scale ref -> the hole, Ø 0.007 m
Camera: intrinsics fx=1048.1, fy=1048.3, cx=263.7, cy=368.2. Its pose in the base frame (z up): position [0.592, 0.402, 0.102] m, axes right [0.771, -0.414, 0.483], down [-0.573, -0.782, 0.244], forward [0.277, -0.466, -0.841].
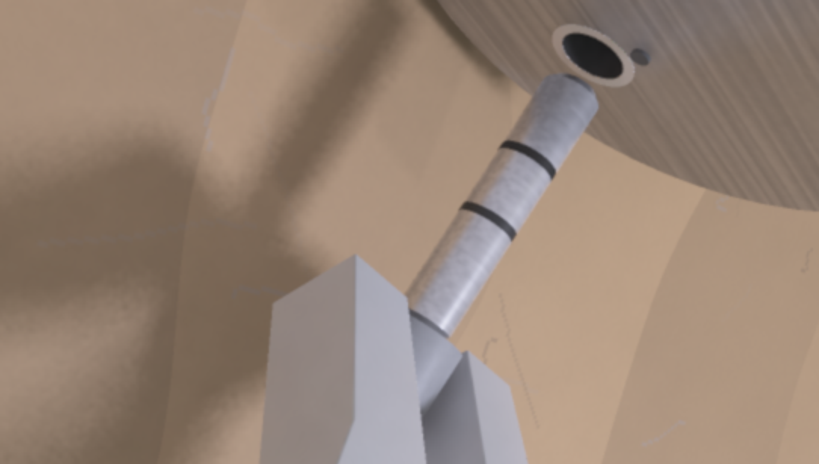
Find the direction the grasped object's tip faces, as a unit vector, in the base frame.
[0.91, 0.41, 0.02]

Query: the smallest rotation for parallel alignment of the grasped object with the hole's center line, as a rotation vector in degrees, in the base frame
[-1, 1, -3]

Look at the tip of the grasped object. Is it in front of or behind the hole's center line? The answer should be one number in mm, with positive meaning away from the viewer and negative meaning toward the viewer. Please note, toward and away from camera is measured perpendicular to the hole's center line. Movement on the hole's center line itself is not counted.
+1.9

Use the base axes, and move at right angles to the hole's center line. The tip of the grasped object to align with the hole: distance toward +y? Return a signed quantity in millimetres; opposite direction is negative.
+1.3

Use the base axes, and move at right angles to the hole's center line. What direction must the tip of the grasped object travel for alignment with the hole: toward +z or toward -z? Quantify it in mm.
+z, 1.3 mm

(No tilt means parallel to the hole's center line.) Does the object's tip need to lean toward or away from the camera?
It needs to lean away from the camera.

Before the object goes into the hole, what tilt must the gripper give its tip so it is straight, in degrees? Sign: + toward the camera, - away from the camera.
-3°

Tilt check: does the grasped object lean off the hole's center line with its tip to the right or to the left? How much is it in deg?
Left, 1°

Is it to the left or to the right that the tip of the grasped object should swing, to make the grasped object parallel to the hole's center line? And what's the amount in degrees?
Right, 1°
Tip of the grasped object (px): [575, 86]
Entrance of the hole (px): [592, 56]
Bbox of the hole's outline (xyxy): [562, 32, 623, 79]
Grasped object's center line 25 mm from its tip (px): [444, 288]
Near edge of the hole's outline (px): [602, 41]
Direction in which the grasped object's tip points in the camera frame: [0.55, -0.84, 0.04]
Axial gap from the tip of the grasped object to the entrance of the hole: 2.7 mm
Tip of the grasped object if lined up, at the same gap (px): [577, 77]
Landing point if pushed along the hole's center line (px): [590, 65]
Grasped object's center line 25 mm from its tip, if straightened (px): [441, 283]
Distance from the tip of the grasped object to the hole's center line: 1.9 mm
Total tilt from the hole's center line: 3°
